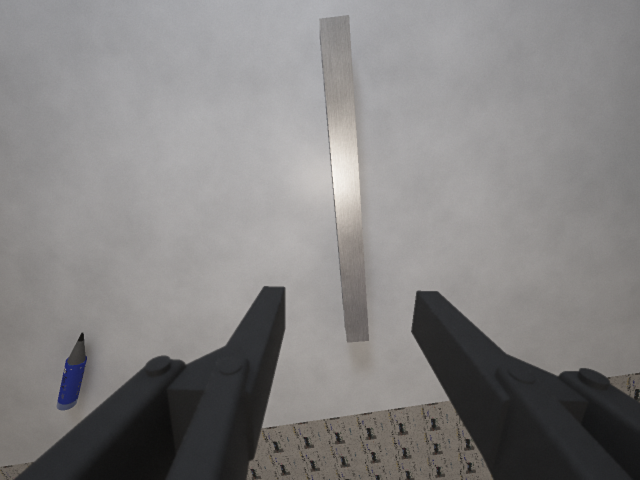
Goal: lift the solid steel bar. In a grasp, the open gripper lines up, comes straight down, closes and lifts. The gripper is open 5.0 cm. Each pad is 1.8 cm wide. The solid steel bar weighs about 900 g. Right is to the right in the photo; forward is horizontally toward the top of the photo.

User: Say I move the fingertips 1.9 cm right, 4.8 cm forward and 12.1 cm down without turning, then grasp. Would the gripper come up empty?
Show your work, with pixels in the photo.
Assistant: Open fingertips: (328, 177) and (391, 179)
Their height above the table: 1.3 cm
Way in: clear.
The fingers overlap it by 1.1 cm from their tips.
Width at the pads: 2.0 cm
Once gripped, the pads press on it head-on.
Weight: about 900 g
Center of mass: (346, 202), 2.0 cm horizontally from the middle of where it's gripped
The pads can hold that.
Answer: No.
